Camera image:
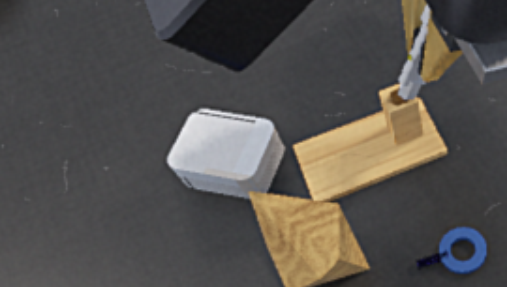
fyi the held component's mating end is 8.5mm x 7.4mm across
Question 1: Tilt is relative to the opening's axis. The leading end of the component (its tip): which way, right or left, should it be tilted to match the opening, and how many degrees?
Right, 23°
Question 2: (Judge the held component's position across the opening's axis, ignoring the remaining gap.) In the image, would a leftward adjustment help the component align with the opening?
Yes
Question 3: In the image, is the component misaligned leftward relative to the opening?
No
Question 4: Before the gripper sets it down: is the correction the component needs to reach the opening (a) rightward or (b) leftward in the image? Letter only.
b
